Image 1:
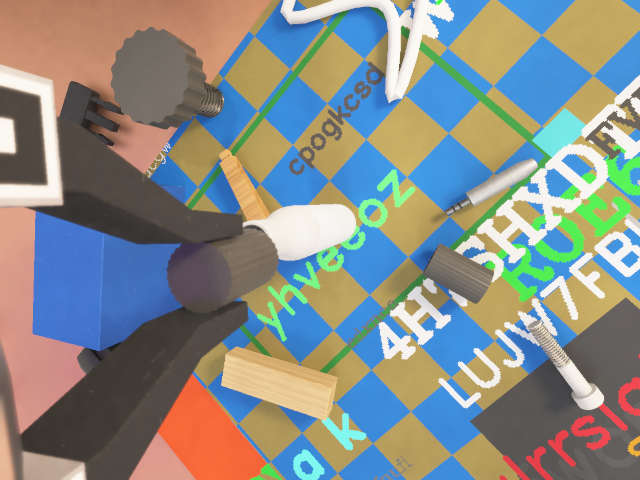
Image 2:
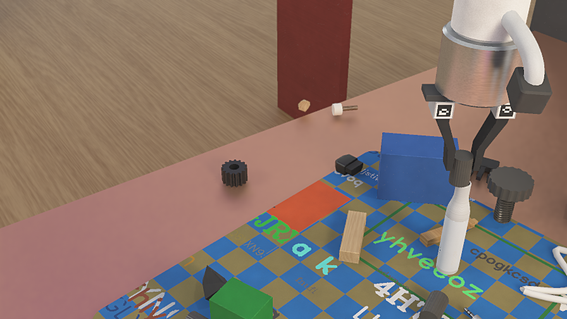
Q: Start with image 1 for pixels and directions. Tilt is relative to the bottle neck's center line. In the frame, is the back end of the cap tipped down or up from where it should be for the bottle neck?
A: down
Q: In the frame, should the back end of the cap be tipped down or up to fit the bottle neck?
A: up
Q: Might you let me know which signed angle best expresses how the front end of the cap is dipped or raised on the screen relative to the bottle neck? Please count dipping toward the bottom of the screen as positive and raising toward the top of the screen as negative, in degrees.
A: -1.8°
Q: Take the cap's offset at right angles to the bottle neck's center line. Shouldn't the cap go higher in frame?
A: Yes
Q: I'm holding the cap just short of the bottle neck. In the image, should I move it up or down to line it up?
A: up
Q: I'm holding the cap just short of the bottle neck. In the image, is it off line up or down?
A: down
